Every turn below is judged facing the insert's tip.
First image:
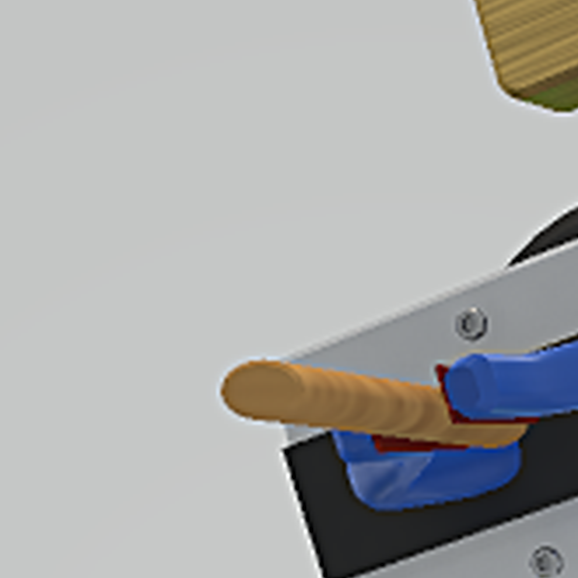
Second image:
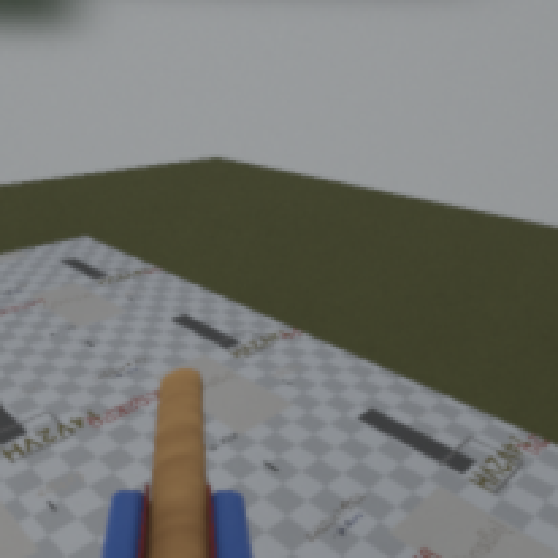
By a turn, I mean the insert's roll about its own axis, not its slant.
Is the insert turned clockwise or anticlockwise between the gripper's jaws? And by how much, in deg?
19 degrees clockwise
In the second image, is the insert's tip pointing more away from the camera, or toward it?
Away
